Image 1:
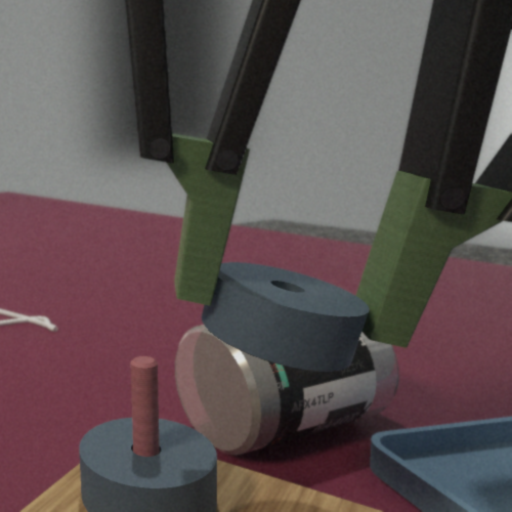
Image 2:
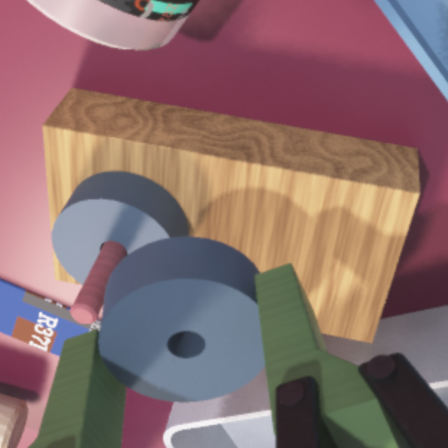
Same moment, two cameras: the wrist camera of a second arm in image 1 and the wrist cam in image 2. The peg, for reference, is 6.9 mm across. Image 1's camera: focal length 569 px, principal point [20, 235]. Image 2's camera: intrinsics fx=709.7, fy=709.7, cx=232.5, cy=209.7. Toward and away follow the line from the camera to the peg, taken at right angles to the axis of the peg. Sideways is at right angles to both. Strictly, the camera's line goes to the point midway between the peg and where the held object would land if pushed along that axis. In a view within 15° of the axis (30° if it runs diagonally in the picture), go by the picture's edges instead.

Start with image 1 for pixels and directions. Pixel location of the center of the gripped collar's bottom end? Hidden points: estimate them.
[273, 336]
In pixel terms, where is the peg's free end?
[144, 359]
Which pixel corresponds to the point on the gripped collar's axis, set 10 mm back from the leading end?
[283, 300]
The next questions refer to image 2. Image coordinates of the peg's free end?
[82, 316]
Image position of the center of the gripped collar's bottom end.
[186, 299]
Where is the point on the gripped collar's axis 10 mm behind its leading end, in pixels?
[186, 331]
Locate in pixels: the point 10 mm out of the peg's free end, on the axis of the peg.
[68, 346]
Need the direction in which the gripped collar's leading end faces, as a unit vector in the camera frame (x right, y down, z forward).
[-0.05, -0.58, 0.82]
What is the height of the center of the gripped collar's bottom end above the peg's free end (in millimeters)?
5.6 mm
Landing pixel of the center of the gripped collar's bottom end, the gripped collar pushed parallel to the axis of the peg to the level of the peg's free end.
[192, 283]
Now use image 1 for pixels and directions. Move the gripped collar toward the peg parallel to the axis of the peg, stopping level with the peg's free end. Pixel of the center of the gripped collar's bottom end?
[272, 357]
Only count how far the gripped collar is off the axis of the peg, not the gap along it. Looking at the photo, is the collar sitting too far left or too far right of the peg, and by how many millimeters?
Too far right, 31.9 mm
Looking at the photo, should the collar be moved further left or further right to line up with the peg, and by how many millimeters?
Further left, 31.9 mm
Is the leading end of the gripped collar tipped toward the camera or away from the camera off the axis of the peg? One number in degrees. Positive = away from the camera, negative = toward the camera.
2
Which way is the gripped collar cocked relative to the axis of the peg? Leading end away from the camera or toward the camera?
Away
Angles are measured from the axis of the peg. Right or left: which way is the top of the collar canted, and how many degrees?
Right, 13 degrees
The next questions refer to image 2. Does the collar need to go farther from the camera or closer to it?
Farther from the camera, by 25.0 mm.
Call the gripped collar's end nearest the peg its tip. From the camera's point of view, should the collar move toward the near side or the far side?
Toward the far side.
